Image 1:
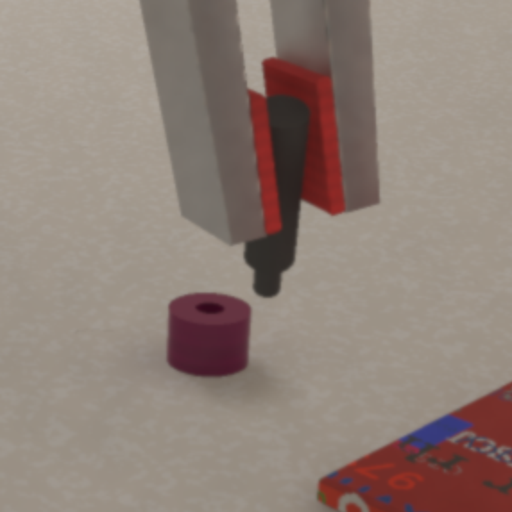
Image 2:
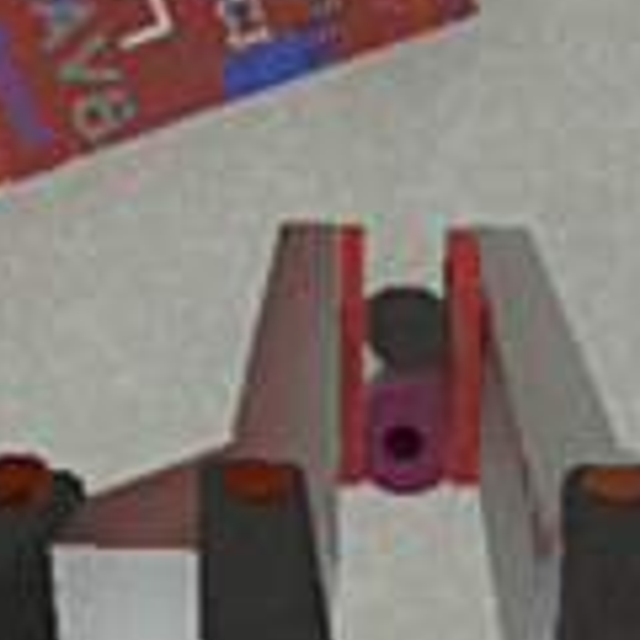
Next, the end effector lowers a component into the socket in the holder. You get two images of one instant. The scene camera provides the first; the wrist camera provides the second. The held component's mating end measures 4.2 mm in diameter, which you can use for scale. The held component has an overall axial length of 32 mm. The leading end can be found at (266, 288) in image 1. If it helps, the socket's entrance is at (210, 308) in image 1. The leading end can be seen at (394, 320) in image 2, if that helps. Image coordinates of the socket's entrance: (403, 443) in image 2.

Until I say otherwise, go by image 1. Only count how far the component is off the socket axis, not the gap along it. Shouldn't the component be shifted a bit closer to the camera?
No

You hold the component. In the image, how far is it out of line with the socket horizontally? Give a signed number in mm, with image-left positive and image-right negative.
-8.4 mm

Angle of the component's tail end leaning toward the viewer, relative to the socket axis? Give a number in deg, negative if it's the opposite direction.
20

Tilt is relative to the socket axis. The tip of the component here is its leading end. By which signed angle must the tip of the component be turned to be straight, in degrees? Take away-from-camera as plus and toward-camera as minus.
-20°
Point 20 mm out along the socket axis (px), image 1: (216, 188)
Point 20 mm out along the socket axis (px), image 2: (379, 520)
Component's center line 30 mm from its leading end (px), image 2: (408, 328)
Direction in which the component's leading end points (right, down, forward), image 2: [-0.11, 0.03, 0.99]
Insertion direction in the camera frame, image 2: [0.06, -0.28, 0.96]
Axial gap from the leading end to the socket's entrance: 10.3 mm
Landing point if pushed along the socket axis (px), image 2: (406, 290)
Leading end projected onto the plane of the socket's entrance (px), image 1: (262, 352)

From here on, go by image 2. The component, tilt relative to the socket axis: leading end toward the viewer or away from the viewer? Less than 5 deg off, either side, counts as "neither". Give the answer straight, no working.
Away

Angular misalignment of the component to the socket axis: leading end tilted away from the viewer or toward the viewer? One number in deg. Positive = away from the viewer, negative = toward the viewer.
20
